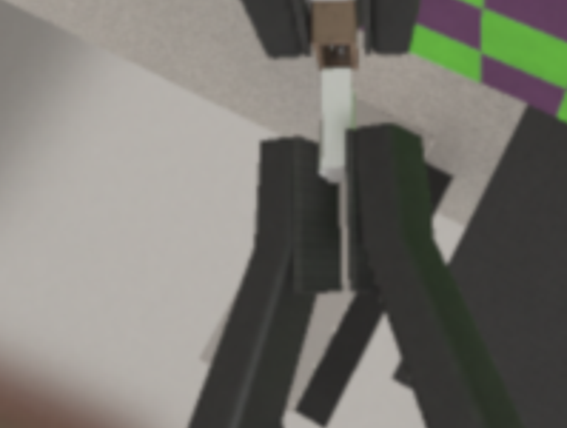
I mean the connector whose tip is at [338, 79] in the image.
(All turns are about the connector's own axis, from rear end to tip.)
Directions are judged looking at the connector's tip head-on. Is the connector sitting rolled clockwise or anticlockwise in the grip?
Anticlockwise

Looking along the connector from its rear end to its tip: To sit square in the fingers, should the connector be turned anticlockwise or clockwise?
Anticlockwise

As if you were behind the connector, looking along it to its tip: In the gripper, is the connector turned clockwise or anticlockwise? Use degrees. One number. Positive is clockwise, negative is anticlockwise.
24

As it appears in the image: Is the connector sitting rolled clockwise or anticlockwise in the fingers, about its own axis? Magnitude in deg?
Clockwise, 24°
